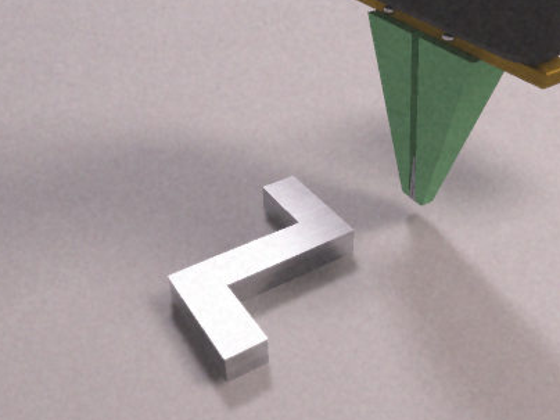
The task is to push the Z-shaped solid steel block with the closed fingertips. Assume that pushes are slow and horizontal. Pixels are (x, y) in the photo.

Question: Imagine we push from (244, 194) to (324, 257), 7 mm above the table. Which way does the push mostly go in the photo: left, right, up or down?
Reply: right

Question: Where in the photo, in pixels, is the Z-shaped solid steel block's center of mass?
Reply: (265, 263)

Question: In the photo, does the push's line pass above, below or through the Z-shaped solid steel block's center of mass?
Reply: Above it

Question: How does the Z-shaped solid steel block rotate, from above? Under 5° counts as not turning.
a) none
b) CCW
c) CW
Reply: c
